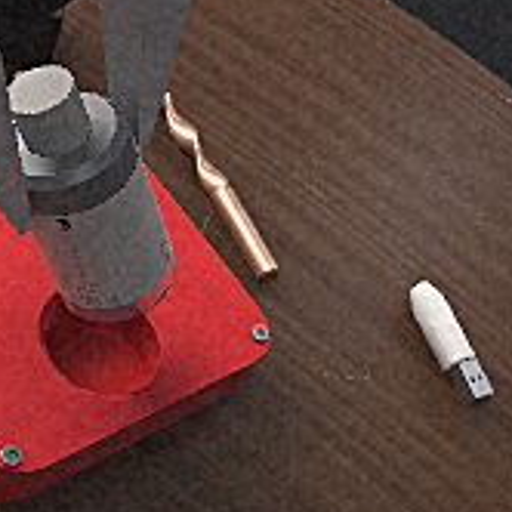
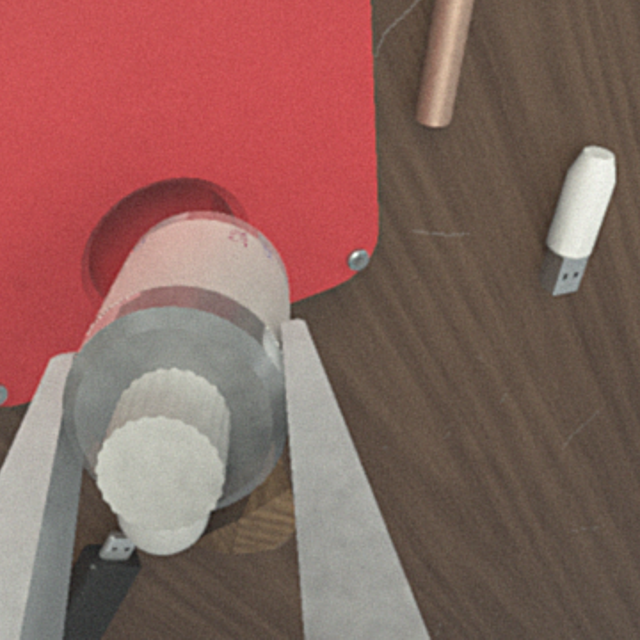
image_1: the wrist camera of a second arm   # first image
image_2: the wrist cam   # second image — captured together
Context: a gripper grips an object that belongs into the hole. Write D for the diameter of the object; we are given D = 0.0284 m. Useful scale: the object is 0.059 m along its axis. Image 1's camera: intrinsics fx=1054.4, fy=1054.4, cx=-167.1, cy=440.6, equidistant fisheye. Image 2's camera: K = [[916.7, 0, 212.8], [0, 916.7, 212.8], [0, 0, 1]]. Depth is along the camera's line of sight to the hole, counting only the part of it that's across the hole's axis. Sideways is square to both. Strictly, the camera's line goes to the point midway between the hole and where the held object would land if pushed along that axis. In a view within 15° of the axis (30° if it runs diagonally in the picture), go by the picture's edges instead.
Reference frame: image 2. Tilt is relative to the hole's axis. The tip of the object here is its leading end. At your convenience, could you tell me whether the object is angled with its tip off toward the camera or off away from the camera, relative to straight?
Away
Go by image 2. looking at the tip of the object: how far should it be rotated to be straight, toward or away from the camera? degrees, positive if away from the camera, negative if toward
-27.3°
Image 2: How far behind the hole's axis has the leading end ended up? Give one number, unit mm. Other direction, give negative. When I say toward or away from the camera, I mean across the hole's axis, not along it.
-4
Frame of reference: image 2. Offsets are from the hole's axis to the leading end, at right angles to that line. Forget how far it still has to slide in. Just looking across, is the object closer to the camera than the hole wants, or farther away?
closer
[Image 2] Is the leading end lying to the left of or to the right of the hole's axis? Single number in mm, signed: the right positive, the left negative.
3
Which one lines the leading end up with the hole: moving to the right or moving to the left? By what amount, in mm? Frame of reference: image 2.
3 mm left
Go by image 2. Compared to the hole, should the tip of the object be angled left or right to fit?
Left.
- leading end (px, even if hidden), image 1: [118, 278]
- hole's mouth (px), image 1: [105, 338]
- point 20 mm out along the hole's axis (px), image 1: [128, 292]
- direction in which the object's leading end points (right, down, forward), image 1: [0.45, 0.51, 0.73]
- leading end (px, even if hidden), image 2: [206, 288]
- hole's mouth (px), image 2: [168, 256]
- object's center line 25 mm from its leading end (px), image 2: [191, 347]
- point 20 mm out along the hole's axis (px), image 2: [206, 318]
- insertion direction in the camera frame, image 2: [-0.37, -0.50, 0.78]
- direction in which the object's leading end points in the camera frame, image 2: [0.08, -0.27, 0.96]
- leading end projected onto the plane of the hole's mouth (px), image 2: [170, 233]
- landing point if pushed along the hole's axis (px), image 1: [98, 320]
